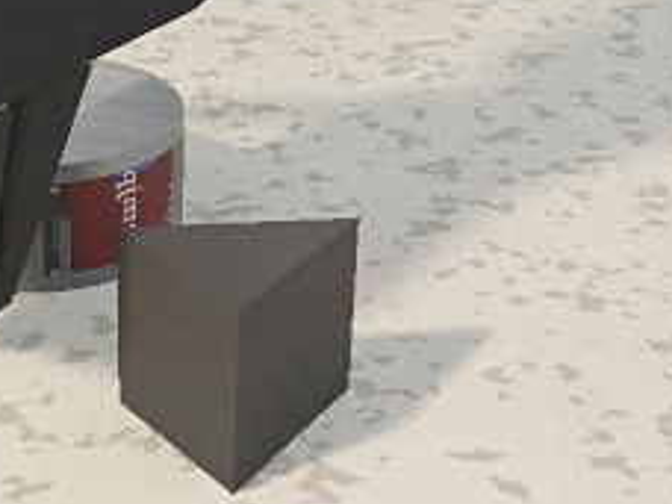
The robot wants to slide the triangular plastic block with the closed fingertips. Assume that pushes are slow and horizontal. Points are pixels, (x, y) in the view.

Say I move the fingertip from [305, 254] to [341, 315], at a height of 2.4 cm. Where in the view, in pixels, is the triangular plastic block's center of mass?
[236, 340]

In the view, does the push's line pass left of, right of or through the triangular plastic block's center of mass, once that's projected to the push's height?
Right of it

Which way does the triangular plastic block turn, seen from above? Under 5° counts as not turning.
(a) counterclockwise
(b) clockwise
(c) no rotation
b
